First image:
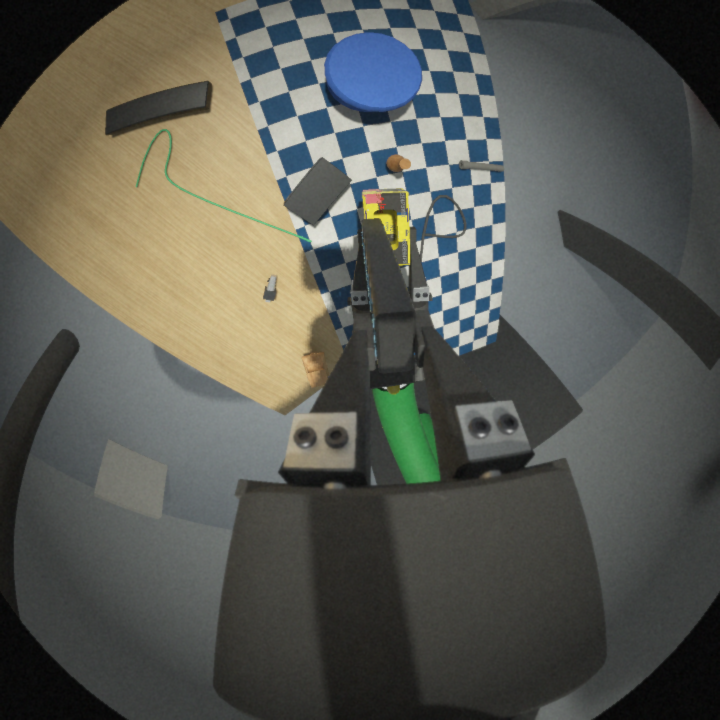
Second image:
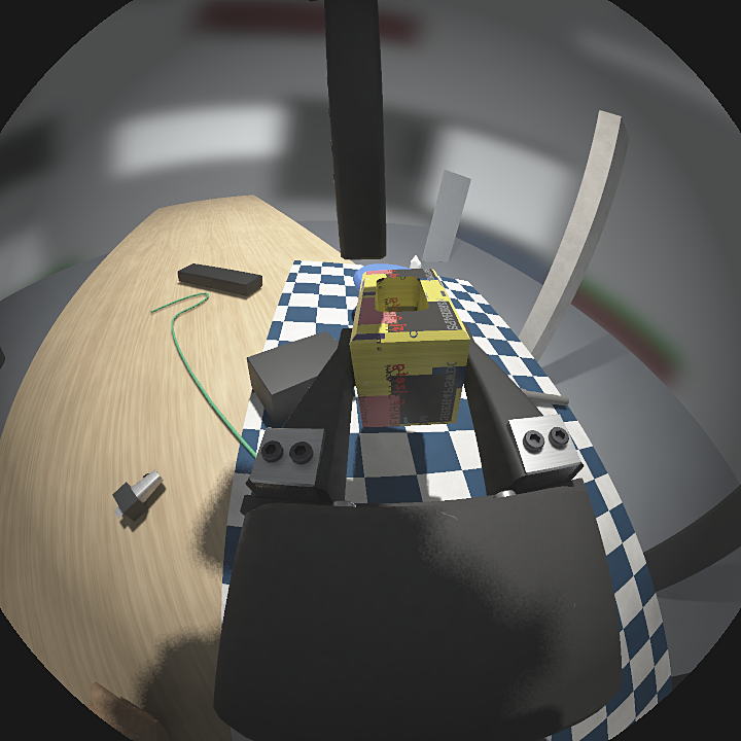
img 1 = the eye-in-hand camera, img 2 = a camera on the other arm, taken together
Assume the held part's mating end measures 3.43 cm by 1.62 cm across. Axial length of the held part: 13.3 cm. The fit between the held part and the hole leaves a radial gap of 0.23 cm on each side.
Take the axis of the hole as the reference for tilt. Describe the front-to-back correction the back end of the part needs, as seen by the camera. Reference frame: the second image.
Leaning away from the camera
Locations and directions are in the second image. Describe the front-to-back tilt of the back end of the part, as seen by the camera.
Leaning toward the camera
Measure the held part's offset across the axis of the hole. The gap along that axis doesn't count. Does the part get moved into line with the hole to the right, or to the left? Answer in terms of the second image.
right
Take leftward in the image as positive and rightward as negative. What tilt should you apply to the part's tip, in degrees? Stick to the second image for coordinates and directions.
-3°
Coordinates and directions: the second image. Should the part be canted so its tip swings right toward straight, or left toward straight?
Right
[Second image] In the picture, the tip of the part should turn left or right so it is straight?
right
